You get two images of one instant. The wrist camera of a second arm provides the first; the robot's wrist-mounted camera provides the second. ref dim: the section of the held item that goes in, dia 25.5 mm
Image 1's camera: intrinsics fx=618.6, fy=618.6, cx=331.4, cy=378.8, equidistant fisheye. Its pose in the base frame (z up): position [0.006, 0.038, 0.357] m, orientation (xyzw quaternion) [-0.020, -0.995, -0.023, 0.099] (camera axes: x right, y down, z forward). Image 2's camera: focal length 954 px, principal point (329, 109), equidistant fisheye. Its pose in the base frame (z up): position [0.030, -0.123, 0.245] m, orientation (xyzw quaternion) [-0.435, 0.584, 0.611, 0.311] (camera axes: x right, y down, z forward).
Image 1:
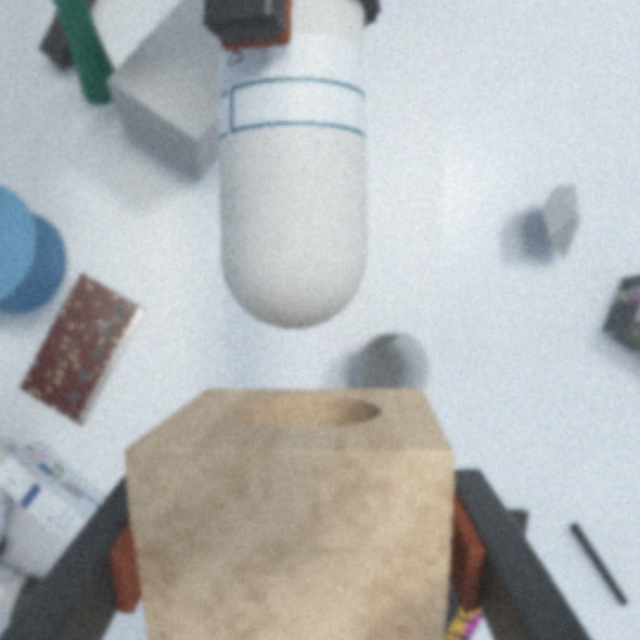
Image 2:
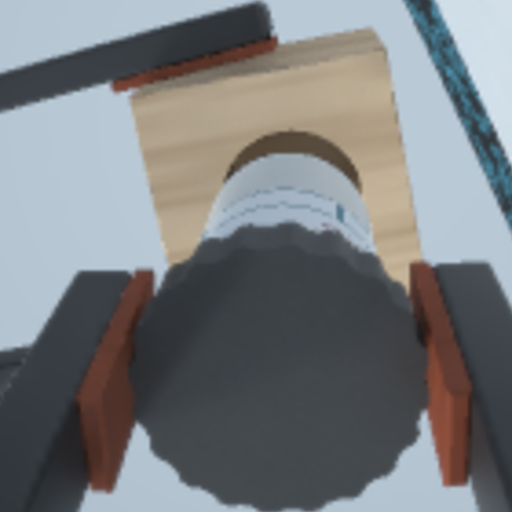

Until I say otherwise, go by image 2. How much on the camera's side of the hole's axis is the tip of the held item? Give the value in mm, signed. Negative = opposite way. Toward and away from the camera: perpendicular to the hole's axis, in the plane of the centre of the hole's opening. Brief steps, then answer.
Image 2: leading end at (290, 211), hole at (292, 200)
Image 1: leading end at (294, 328), hole at (307, 410)
Let g be the gap along the axis, d the offset away from image 2's camera, and s the offset to the right in image 2
s ≈ -0.2 mm
In image 2 it looks 2.0 mm out along the axis: 0.27 g + 0.96 d = 2.0
In image 1 it looks 14.5 mm out along the axis: 0.98 g - 0.08 d + 0.2 s = 14.5
Solving: g = 14.7 mm, d = -2.0 mm
Answer: 2.0
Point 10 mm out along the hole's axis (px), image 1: (306, 355)
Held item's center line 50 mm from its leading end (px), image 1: (292, 52)
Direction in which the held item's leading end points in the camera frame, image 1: [0.01, 0.99, 0.17]
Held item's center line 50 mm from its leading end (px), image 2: (282, 328)
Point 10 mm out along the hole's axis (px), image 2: (291, 215)
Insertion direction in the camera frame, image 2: [-0.02, -0.18, 0.98]
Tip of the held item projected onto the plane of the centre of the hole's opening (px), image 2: (292, 189)
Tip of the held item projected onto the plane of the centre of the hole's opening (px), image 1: (296, 410)
